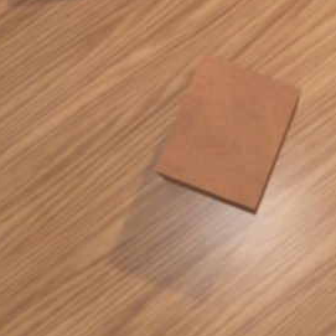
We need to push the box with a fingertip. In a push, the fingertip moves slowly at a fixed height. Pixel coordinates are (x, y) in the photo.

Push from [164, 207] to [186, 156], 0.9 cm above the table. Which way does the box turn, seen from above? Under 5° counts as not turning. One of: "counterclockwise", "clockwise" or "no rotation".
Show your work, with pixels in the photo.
In the photo, it goes mostly up.
The center of mass is at [230, 136]. Projected to the push's height, it's at [231, 141].
The push's line passes left of the center of mass.
Pushing up, left of the center of mass, turns it clockwise.
Answer: clockwise
